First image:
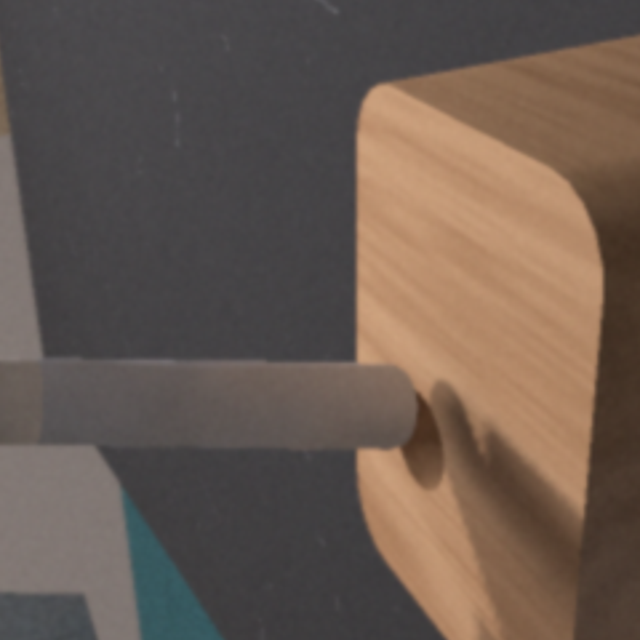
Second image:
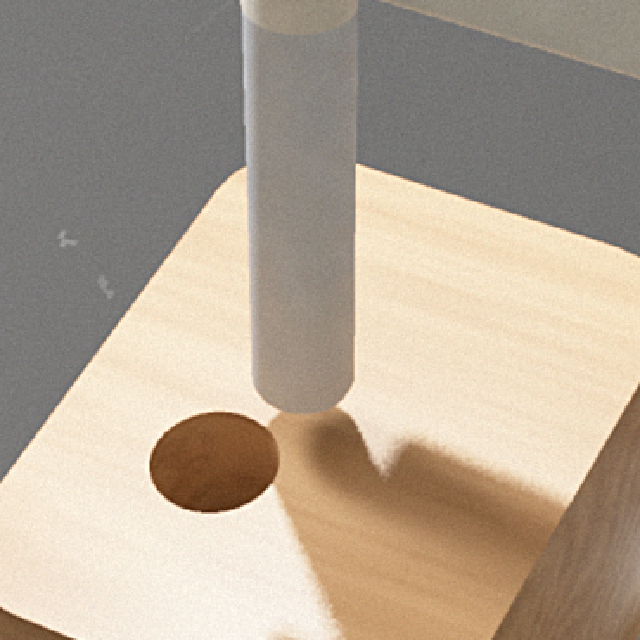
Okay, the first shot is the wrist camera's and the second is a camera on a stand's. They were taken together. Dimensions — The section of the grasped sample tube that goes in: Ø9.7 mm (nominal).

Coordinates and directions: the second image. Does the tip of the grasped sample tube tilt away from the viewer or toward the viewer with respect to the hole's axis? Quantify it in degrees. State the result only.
toward, 10.4°
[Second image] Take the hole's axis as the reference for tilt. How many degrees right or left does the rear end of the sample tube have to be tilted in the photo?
4.7° left.
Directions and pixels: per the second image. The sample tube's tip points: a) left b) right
a
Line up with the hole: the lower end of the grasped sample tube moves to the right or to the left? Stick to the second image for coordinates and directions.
left
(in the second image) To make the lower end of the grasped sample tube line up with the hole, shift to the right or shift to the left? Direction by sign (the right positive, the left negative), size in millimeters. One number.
-9.2
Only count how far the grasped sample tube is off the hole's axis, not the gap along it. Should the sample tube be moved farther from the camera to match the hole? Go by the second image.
No
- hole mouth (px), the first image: [418, 439]
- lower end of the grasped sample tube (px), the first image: [398, 406]
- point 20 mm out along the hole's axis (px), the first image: [250, 467]
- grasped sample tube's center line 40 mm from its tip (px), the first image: [43, 401]
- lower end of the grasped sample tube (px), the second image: [303, 385]
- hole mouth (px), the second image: [214, 461]
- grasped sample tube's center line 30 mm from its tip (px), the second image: [300, 114]
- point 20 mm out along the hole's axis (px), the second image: [193, 320]
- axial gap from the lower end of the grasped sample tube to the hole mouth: 5.0 mm
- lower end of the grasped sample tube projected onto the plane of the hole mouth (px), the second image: [306, 419]
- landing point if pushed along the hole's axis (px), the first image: [442, 399]
